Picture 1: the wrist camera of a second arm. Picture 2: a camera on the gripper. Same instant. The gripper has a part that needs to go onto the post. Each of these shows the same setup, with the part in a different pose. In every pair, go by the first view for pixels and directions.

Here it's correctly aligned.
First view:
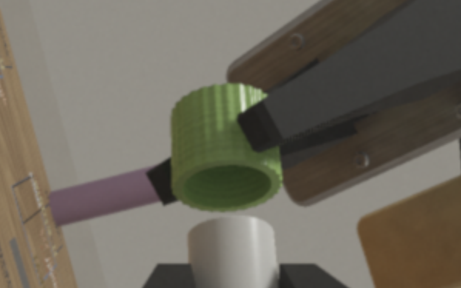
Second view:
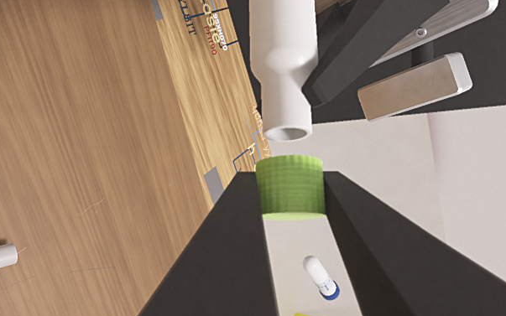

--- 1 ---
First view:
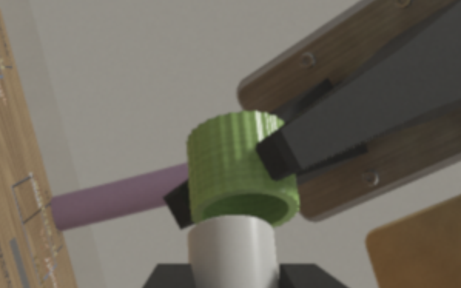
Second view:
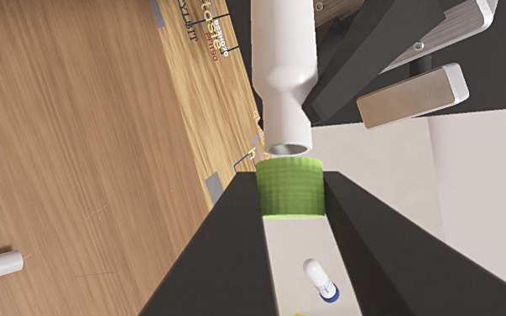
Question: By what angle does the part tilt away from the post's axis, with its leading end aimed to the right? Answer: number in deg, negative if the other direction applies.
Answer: +1

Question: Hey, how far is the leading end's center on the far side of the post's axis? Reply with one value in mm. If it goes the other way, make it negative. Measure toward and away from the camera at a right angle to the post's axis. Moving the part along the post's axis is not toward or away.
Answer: +4.9

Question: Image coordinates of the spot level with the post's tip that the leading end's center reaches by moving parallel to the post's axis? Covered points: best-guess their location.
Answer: (247, 242)

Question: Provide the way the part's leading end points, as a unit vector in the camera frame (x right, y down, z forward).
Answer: [0.04, 0.92, -0.40]

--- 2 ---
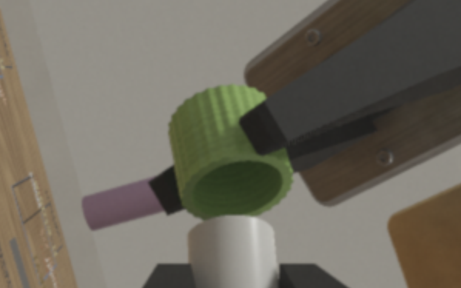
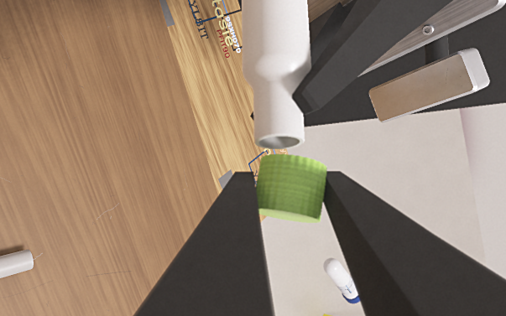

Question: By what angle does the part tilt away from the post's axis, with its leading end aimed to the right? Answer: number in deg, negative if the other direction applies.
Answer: +8

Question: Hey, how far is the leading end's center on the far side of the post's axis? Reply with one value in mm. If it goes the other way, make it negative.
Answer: -4.7

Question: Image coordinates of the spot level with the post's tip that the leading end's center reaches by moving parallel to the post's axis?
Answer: (239, 222)

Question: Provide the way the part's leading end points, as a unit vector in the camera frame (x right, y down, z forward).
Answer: [0.12, 0.83, -0.54]

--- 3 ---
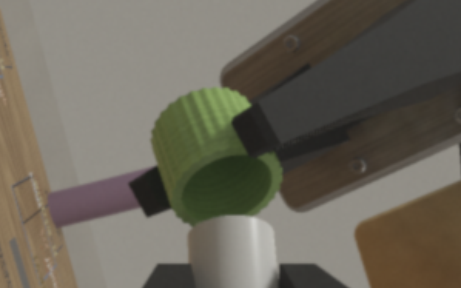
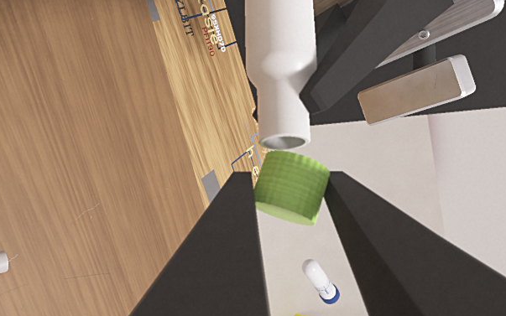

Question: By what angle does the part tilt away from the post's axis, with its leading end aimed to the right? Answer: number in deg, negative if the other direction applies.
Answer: +14

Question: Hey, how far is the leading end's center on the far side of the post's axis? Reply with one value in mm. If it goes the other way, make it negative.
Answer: -7.1

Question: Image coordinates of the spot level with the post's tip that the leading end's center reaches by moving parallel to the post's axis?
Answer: (228, 218)

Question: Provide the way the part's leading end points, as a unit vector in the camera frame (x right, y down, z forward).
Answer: [0.21, 0.74, -0.64]

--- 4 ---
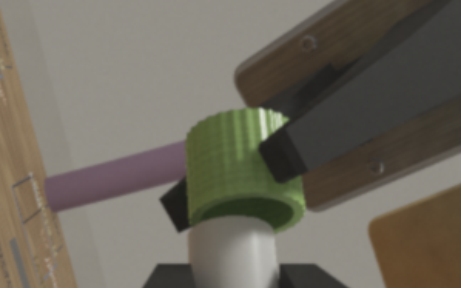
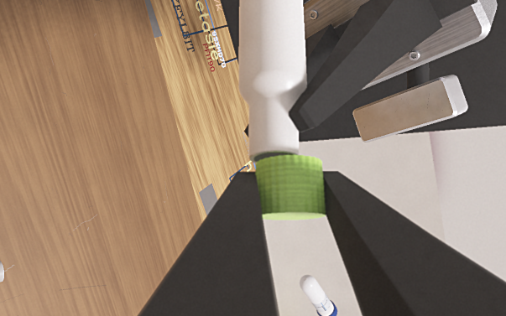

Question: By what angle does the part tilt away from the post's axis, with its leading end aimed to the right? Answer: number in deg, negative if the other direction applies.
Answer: +1

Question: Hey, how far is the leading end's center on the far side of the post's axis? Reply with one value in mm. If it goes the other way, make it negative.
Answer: -3.4

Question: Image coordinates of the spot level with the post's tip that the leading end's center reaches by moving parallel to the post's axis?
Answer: (247, 225)

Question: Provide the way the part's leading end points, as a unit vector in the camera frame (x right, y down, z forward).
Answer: [0.02, 0.92, -0.38]
